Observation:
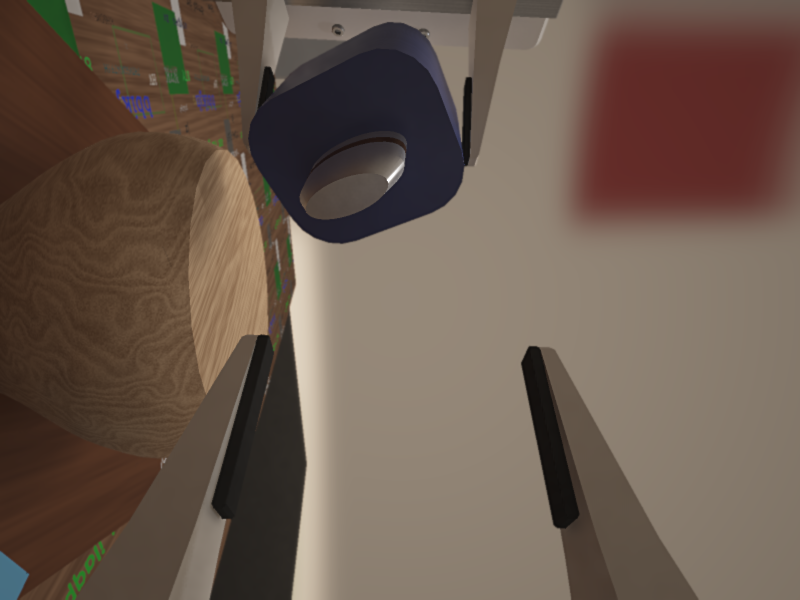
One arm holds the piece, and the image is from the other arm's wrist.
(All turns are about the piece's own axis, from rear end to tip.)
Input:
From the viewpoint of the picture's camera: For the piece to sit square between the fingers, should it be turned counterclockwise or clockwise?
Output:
clockwise
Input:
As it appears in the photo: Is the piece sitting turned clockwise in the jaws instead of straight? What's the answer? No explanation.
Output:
no
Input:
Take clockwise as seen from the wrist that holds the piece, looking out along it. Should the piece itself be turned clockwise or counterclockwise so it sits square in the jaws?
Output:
counterclockwise
